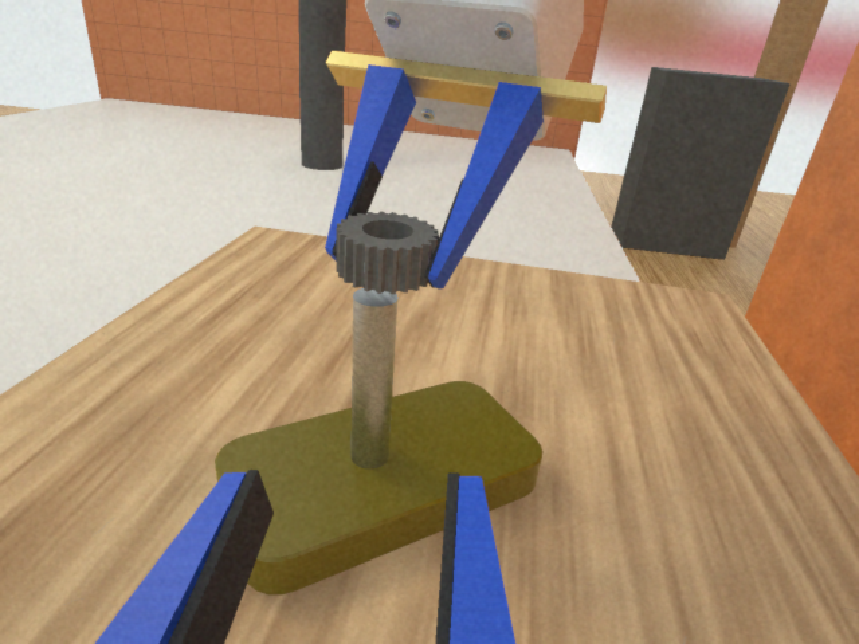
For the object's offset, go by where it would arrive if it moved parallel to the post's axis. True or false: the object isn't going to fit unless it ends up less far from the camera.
True
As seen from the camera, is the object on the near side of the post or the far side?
far
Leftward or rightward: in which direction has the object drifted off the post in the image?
Rightward
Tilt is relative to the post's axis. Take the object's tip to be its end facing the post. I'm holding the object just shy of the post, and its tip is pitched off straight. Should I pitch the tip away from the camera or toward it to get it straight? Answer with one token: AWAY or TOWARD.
TOWARD
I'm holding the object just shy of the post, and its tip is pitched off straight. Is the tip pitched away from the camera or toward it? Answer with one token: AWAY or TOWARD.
AWAY
